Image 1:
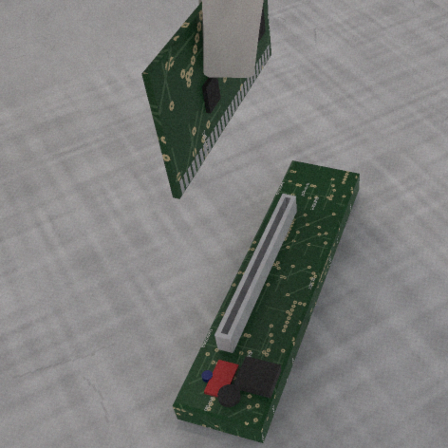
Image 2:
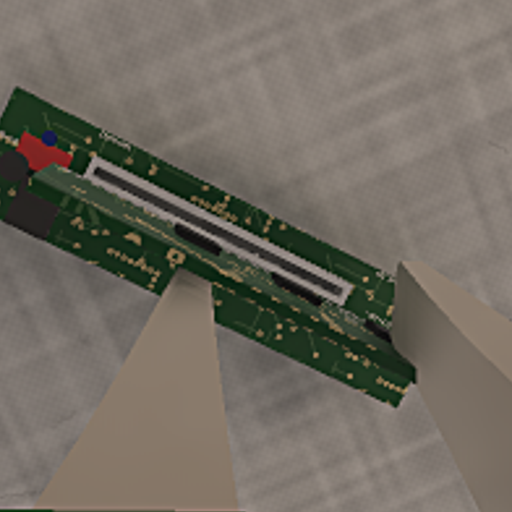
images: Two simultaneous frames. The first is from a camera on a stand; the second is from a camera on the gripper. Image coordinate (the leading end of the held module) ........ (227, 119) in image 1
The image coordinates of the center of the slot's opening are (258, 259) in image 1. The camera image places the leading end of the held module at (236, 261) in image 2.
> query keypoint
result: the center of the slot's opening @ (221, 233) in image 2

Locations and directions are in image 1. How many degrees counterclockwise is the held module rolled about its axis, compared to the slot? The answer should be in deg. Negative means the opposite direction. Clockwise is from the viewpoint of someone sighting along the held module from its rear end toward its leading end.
-1
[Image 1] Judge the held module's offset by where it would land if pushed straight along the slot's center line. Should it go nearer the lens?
No
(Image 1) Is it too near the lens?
Yes
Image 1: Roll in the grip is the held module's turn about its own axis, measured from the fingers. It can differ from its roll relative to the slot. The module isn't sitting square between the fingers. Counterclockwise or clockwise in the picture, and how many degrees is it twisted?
Clockwise, 26°
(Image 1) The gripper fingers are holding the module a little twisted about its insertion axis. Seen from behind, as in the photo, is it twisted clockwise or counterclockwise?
Clockwise
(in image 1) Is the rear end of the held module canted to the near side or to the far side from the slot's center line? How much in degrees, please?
0 degrees
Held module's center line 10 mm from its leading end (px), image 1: (222, 83)
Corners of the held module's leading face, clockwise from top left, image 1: (264, 56), (270, 57), (181, 197), (174, 195)
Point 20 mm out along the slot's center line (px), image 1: (252, 214)
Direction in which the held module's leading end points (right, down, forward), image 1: [0.01, 0.65, 0.76]
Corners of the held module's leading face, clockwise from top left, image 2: (59, 164), (404, 340), (399, 349), (54, 175)
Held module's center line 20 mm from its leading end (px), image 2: (257, 286)
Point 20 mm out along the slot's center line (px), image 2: (233, 246)
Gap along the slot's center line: 57.7 mm
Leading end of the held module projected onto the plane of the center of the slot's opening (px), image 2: (200, 219)
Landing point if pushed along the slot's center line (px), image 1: (250, 271)
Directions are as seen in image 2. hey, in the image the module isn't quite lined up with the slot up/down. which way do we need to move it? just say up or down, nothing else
down
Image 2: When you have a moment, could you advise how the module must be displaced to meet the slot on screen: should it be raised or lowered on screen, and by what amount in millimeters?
Lowered, 3.0 mm
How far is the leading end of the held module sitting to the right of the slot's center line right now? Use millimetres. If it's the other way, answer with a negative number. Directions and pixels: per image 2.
-4.2
